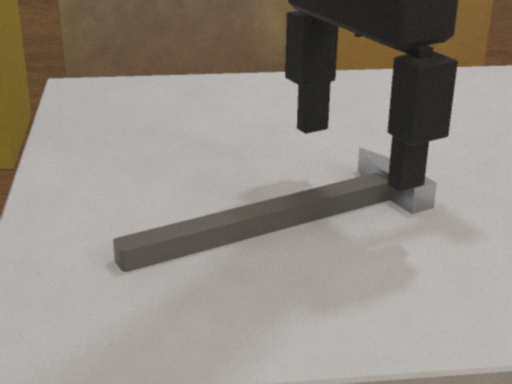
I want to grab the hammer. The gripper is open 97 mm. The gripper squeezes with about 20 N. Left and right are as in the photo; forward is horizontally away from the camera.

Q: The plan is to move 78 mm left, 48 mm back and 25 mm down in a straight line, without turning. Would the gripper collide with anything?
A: No
